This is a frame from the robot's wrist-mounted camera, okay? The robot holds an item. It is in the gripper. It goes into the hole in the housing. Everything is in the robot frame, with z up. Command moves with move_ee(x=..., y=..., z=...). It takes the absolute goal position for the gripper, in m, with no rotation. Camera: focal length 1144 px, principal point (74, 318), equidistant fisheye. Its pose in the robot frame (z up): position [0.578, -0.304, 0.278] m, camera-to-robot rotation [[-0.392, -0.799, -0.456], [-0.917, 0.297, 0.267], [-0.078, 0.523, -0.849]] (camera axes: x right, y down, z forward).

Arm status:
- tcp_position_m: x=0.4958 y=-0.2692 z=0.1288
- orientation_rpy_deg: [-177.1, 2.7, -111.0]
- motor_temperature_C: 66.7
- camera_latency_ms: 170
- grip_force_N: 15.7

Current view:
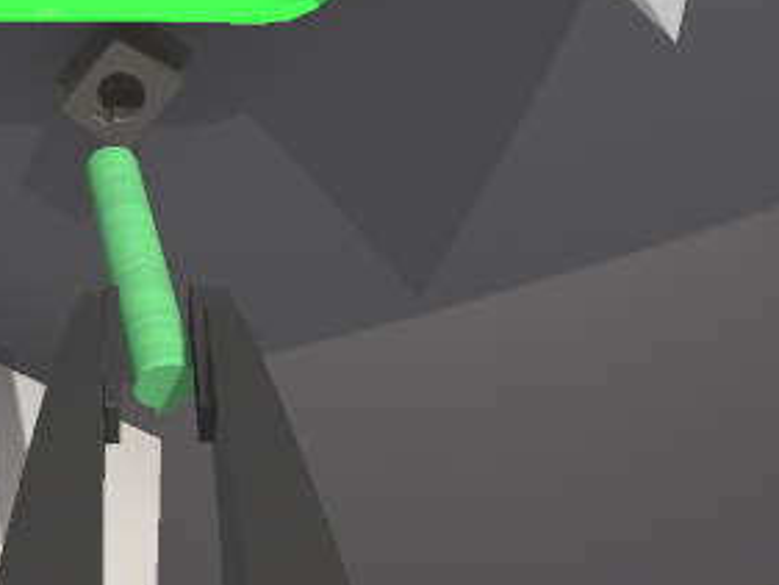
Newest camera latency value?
170 ms
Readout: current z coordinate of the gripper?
0.1288 m
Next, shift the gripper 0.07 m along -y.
move_ee(x=0.4958, y=-0.3392, z=0.1288)
